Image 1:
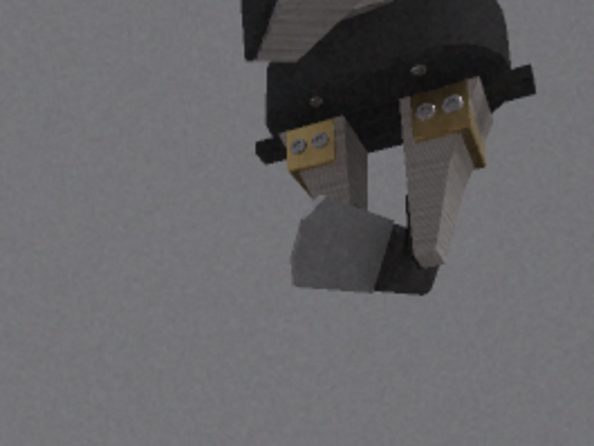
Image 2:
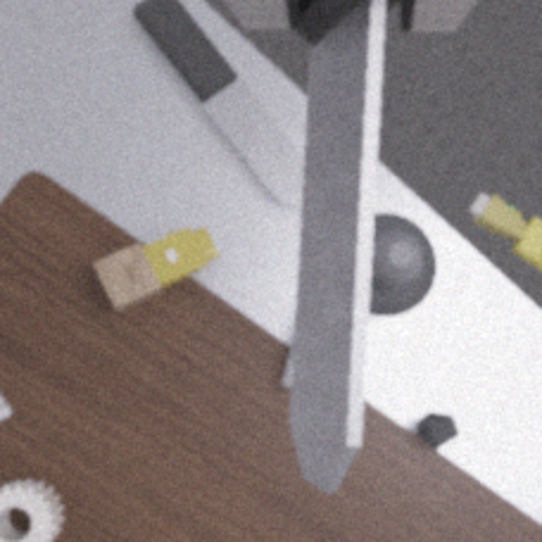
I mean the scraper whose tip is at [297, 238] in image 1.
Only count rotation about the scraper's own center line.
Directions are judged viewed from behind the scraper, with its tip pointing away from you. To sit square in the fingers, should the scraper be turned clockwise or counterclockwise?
clockwise
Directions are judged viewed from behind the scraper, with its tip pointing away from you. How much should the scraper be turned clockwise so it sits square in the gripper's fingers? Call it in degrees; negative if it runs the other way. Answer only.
23
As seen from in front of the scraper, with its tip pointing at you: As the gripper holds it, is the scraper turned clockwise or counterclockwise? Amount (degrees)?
23° clockwise
